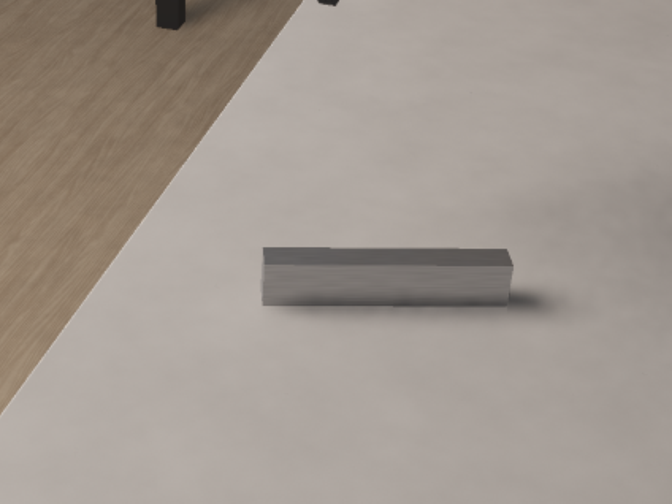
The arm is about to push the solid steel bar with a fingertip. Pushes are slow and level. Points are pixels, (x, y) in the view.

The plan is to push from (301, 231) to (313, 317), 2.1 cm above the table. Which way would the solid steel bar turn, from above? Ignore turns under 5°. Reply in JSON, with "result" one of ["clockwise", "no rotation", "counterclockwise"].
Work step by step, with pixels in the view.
In the view, it goes mostly down.
The center of mass is at (385, 277). Projected to the push's height, it's at (386, 267).
The push's line passes left of the center of mass.
Pushing down, left of the center of mass, turns it counterclockwise.
Answer: {"result": "counterclockwise"}
